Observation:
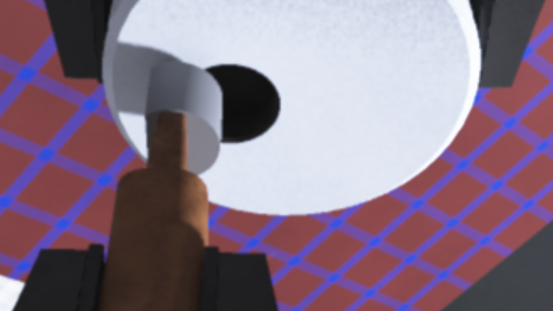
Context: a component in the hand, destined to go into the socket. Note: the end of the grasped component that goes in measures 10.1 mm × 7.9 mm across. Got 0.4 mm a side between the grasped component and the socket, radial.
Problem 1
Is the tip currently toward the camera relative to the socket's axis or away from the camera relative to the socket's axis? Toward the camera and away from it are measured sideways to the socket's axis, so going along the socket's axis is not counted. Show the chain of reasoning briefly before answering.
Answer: Tip at (178, 95), socket at (229, 105)
Gap along the axis ≈ 1.3 mm
Pushed straight in, it lands at (178, 88)
Its miss has a component of 13.6 px toward the camera
Scale that way ≈ 6.8 px/mm
Offset = 13.6 / 6.8 = 2.0 mm
Answer: toward
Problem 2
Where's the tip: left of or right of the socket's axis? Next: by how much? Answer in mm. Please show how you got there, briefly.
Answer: Tip at (178, 95), socket at (229, 105)
Gap along the axis ≈ 1.3 mm
Pushed straight in, it lands at (178, 88)
Its miss has a component of 51.8 px left
Scale that way ≈ 8.7 px/mm
Offset = 51.8 / 8.7 = 6.0 mm
Answer: 6.0 mm left
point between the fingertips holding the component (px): (156, 299)
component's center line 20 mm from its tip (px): (166, 222)
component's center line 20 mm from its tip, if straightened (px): (166, 222)
